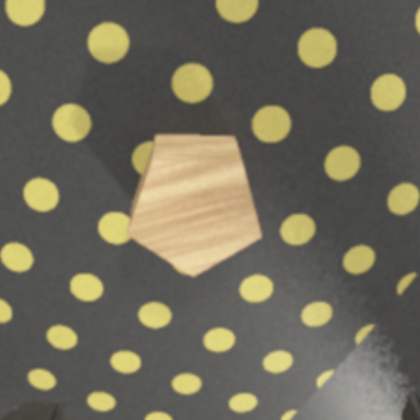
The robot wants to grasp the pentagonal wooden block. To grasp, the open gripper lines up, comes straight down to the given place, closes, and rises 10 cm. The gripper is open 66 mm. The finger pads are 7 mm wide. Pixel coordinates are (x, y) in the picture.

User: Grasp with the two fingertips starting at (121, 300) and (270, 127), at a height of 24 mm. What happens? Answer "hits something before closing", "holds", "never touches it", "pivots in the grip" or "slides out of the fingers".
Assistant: never touches it
